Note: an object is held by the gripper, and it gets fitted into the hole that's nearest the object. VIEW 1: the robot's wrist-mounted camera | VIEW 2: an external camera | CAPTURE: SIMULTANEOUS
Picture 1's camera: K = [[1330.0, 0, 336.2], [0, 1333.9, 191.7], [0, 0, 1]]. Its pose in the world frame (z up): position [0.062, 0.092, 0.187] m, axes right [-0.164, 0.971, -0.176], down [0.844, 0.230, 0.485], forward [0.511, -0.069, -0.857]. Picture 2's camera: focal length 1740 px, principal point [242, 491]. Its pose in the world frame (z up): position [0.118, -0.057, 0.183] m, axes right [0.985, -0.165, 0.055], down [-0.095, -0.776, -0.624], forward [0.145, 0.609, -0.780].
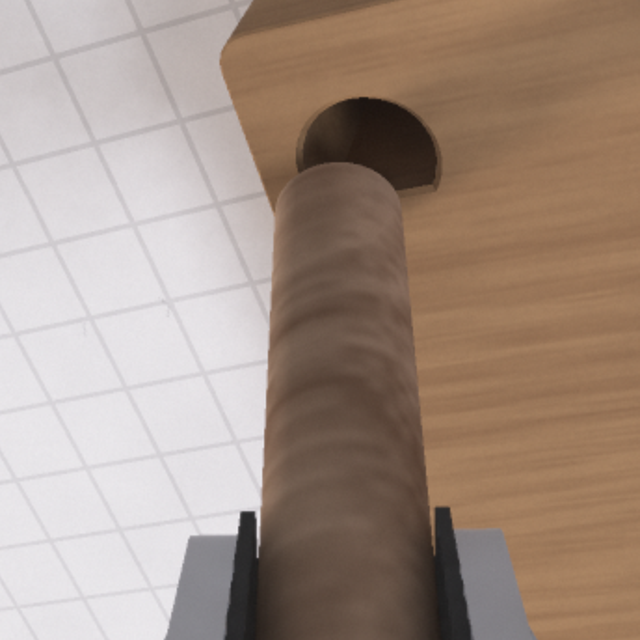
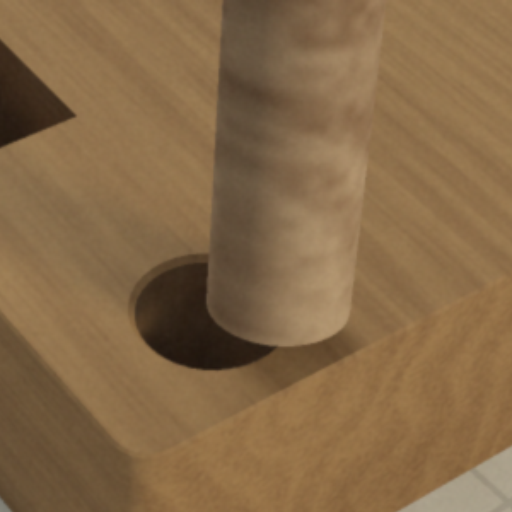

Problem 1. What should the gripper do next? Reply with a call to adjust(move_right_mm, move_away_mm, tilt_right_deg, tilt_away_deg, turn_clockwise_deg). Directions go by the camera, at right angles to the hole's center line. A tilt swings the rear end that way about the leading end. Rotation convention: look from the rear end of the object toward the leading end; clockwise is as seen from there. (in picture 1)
adjust(1.4, -7.8, -11, -1, 14)
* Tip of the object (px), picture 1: [338, 216]
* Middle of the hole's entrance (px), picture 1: [368, 161]
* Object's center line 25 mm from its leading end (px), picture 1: [341, 340]
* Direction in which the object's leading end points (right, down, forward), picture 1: [-0.01, -0.55, 0.83]
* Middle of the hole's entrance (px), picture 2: [209, 310]
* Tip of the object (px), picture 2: [278, 304]
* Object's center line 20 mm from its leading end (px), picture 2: [291, 149]
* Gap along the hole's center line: 2 mm
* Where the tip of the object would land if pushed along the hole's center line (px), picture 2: [277, 319]
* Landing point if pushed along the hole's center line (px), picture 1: [341, 207]
